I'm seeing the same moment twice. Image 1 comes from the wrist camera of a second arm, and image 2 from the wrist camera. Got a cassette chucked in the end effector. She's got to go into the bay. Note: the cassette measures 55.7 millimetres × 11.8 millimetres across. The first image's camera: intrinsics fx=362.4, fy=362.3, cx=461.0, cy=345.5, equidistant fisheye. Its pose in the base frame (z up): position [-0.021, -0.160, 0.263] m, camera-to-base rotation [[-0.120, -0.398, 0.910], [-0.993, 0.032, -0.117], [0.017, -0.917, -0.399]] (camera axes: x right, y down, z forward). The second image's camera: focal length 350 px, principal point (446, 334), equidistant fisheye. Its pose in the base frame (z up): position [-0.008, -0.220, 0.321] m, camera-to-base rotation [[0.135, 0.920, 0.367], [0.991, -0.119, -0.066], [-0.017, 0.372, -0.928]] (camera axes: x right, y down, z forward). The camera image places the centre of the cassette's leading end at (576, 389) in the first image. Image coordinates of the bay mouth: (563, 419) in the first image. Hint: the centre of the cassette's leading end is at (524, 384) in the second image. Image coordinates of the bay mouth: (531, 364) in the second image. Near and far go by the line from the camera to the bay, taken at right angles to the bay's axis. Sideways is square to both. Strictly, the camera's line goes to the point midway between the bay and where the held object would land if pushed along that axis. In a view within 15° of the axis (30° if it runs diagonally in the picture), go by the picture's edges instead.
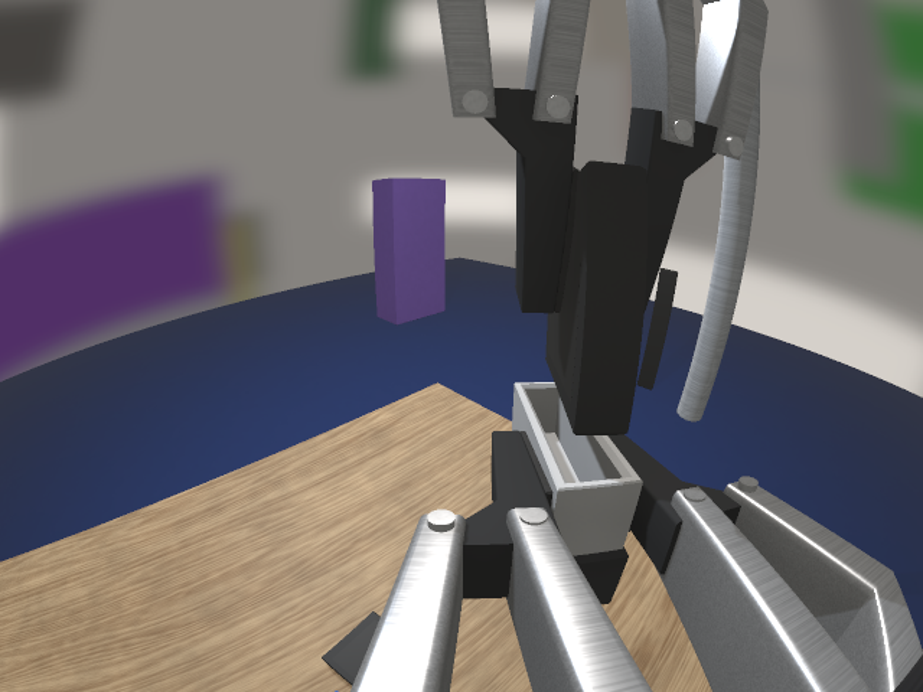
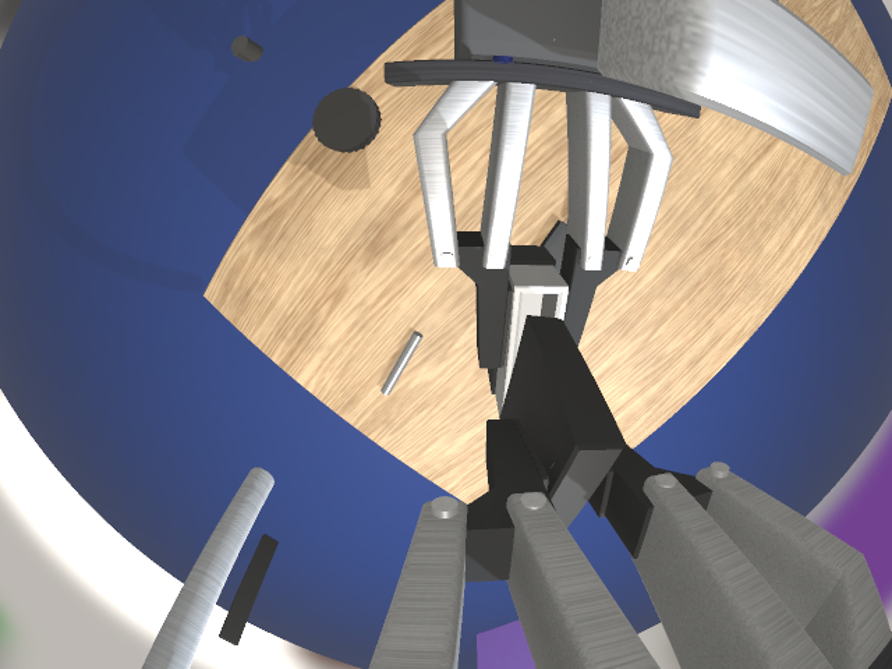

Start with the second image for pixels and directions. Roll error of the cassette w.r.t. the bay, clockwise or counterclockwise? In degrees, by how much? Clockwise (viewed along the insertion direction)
clockwise, 7 degrees
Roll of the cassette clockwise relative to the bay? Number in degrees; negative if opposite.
7
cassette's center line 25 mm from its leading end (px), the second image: (538, 436)
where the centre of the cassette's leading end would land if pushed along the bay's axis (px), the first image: (573, 414)
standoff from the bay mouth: 7.5 mm
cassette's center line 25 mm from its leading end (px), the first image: (583, 298)
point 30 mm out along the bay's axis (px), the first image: (572, 308)
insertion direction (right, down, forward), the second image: [0.00, -0.53, 0.85]
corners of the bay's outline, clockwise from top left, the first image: (524, 385), (559, 384), (624, 474), (568, 479)
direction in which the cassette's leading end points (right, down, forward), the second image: [0.00, -0.53, 0.85]
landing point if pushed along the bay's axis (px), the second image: (520, 371)
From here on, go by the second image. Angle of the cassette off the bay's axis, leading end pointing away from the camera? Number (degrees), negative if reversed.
0
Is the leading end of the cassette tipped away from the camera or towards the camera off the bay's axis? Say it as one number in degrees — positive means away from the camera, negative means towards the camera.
0
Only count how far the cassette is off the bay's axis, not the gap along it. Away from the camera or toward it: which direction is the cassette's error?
Away from the camera.
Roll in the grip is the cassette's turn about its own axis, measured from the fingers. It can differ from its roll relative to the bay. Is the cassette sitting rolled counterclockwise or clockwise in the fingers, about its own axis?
clockwise
